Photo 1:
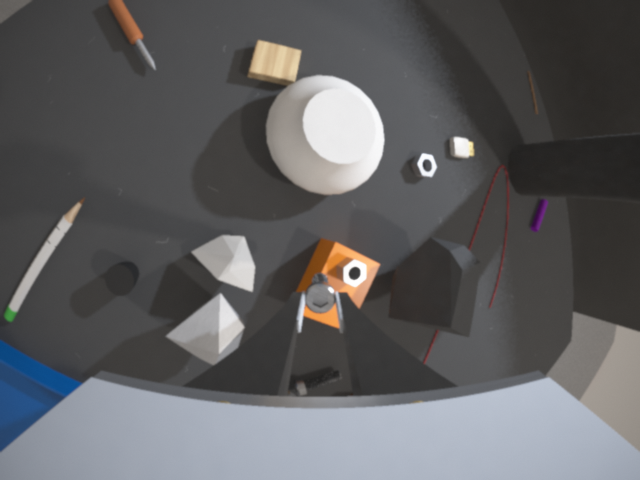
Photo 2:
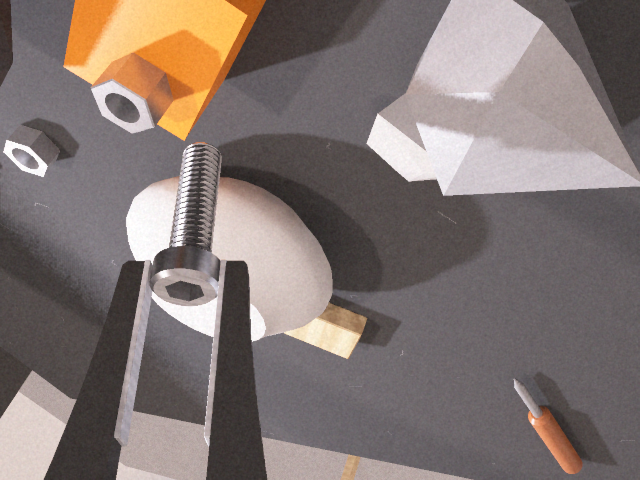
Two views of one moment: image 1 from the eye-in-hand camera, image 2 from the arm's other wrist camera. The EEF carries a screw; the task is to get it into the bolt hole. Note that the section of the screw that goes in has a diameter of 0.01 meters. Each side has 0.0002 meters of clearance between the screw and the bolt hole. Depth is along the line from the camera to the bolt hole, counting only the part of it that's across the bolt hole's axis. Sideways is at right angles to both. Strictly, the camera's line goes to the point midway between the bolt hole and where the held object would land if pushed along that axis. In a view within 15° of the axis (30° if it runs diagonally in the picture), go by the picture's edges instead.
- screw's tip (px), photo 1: (320, 280)
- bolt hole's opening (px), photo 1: (354, 273)
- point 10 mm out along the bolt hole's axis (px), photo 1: (361, 276)
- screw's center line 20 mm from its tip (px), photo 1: (320, 288)
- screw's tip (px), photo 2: (202, 154)
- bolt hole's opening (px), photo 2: (122, 108)
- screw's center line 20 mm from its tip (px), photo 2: (194, 216)
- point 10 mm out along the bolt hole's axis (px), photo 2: (103, 132)
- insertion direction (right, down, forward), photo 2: [0.34, -0.76, 0.55]
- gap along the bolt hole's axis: 0.85 cm
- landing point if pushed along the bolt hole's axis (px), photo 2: (216, 132)
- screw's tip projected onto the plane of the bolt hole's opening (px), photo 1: (315, 277)
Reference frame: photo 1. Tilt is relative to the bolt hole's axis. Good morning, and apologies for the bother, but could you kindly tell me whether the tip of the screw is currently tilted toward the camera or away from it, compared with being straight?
Away
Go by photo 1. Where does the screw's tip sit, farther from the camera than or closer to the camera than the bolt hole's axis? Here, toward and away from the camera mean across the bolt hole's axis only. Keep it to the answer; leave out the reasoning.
closer
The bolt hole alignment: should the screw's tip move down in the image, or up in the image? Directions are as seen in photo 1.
up
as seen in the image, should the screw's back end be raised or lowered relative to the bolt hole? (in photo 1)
it should be raised.
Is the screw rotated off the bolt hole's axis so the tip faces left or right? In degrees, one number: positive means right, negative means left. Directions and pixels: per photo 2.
-16.7
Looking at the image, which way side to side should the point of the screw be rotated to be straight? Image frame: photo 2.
Right
